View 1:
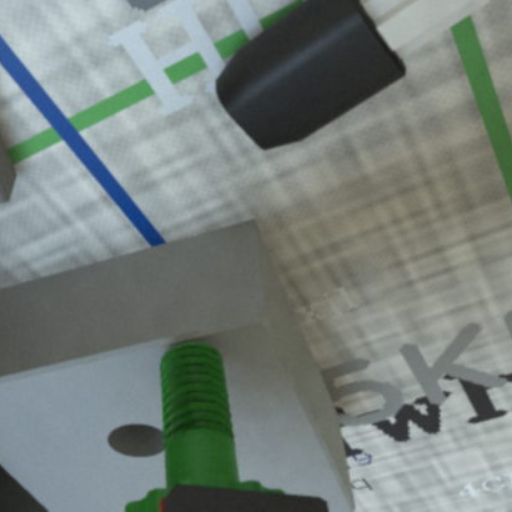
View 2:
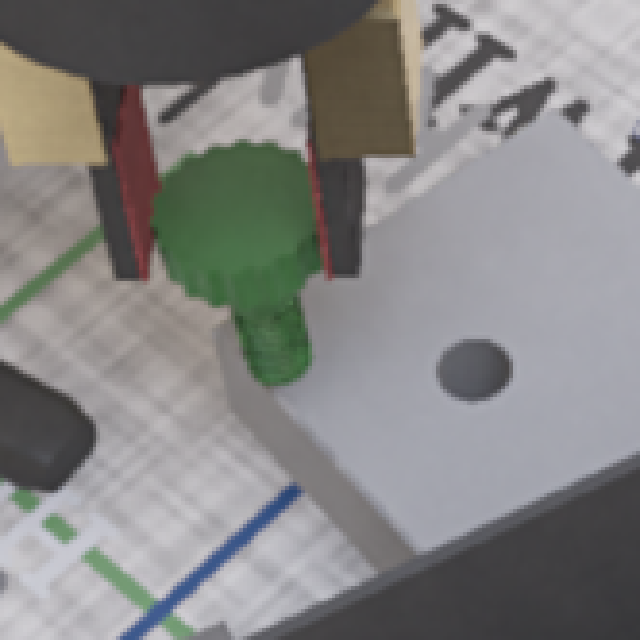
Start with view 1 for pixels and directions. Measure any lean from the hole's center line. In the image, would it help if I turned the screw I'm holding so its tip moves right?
Yes
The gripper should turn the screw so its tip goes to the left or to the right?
So the tip goes to the right.
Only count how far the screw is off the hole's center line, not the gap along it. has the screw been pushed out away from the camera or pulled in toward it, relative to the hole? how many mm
pulled in toward the camera, 31.6 mm
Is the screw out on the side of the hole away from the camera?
No
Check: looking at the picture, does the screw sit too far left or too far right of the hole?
Too far right
